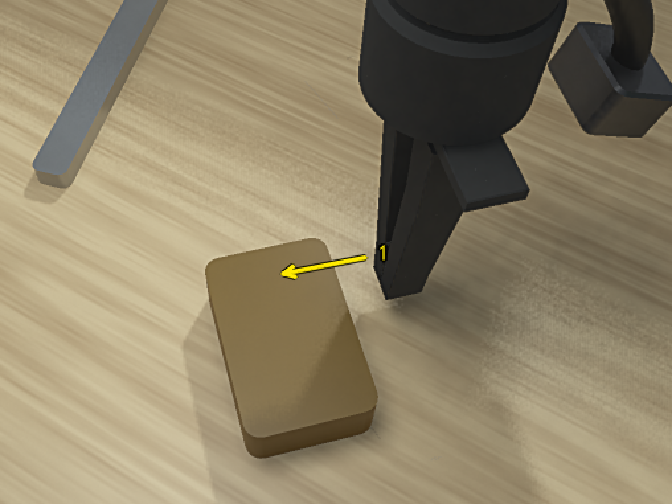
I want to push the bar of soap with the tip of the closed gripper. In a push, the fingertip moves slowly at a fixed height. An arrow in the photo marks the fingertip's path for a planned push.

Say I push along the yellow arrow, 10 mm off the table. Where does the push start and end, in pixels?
From [365, 257] to [283, 273]

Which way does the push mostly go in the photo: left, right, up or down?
left

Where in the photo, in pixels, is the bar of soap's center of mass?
[287, 344]

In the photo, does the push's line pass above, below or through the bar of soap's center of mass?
Above it

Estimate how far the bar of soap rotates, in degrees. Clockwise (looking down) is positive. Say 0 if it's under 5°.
-24
